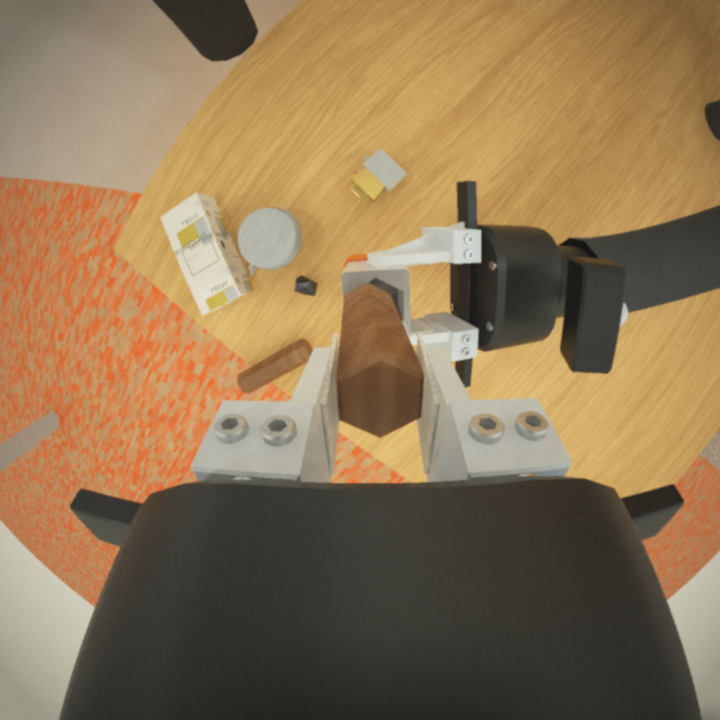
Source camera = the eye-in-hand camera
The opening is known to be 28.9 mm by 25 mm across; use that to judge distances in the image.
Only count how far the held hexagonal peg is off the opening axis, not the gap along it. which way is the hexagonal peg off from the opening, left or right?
left
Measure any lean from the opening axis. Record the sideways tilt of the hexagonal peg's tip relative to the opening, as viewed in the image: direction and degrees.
Left, 3°
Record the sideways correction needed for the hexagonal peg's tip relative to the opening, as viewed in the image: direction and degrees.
Right, 3°
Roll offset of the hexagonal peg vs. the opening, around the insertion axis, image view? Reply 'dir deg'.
cw 3
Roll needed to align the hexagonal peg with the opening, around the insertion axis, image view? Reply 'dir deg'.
ccw 3
